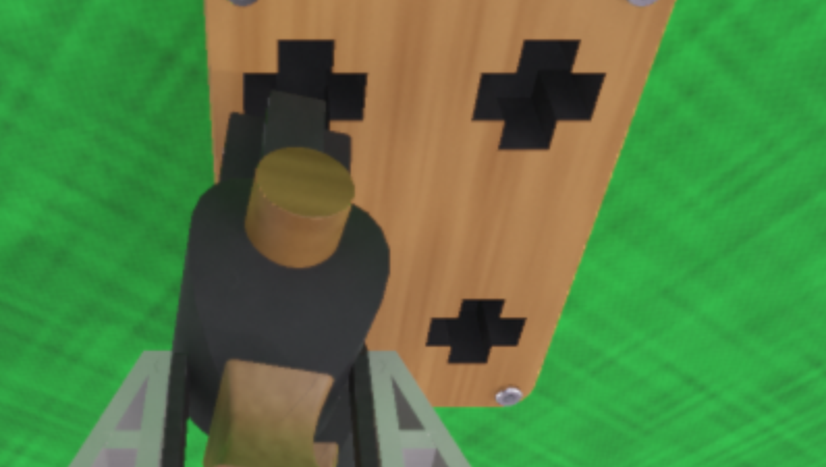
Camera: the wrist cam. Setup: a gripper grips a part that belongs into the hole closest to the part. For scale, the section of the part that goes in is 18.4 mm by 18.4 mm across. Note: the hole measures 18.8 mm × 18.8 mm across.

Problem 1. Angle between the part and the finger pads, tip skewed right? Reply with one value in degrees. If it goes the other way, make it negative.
4
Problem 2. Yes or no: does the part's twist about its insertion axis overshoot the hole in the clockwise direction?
Yes
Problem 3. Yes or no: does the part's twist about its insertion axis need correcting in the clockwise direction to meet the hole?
No
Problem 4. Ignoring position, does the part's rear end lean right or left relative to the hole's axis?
left
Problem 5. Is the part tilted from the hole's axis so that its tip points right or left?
right
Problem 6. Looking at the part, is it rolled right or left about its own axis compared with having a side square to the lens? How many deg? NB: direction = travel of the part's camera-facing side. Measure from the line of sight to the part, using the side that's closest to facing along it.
right, 7°
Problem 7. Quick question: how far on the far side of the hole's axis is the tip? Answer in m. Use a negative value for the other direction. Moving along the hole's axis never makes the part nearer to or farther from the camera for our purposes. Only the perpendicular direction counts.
0.0039
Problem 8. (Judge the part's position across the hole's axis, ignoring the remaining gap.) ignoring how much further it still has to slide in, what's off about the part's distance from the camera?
it's too far
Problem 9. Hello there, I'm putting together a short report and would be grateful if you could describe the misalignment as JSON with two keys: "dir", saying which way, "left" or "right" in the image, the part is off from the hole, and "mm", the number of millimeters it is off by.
{"dir": "left", "mm": 3.0}
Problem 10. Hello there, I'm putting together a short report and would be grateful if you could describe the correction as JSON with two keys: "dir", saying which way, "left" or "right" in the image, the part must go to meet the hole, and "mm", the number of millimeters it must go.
{"dir": "right", "mm": 3.0}
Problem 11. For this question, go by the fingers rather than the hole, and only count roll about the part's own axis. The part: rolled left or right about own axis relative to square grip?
right
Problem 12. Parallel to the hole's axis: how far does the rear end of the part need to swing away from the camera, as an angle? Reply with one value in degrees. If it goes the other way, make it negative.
-5
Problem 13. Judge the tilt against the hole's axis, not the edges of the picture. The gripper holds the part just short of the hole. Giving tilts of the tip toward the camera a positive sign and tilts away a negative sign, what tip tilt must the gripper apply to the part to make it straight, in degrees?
-5°
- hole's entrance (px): (304, 97)
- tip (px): (286, 142)
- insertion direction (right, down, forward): [0.00, -0.77, 0.64]
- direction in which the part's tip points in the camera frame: [0.07, -0.82, 0.58]
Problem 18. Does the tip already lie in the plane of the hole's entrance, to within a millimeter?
no
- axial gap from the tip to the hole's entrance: 0.0059 m
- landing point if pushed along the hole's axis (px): (285, 120)
